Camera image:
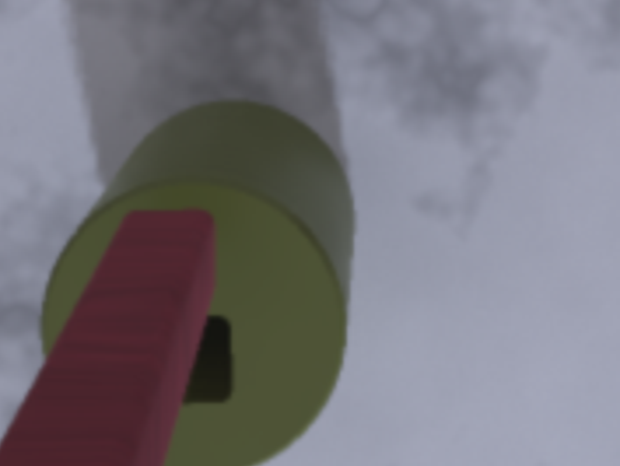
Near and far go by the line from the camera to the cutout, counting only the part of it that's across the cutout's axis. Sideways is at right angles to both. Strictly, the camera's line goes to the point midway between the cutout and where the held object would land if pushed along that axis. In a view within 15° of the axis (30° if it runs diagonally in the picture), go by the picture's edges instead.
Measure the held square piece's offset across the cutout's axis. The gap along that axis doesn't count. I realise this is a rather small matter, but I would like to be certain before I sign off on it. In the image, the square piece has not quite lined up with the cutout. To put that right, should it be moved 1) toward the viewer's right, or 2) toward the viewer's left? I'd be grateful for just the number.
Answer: 1
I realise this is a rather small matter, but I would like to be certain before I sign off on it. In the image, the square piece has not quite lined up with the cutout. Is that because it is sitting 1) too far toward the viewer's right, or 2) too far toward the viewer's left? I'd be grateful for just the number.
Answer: 2
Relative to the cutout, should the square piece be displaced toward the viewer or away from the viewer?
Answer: Away from the viewer
